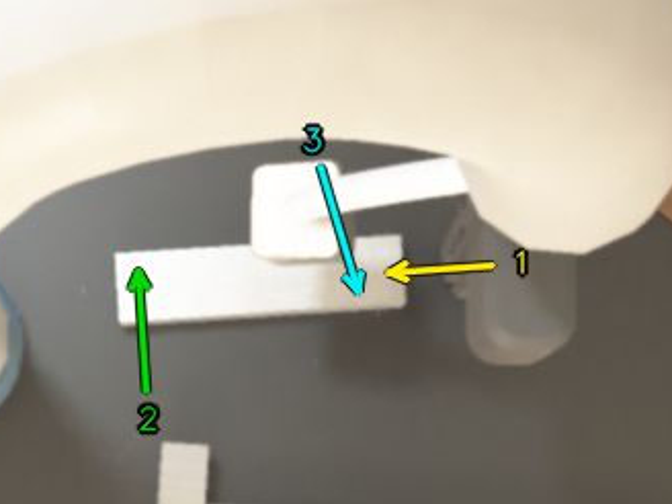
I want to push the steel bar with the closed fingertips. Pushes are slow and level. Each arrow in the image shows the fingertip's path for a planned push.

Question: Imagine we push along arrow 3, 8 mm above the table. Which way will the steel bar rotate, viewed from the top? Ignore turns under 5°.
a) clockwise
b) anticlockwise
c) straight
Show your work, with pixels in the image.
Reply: The push goes from (320, 167) to (358, 291).
In the image, it goes mostly down.
The center of mass is at (259, 280).
The push's line passes right of the center of mass.
Pushing down, right of the center of mass, turns it clockwise.
Answer: a
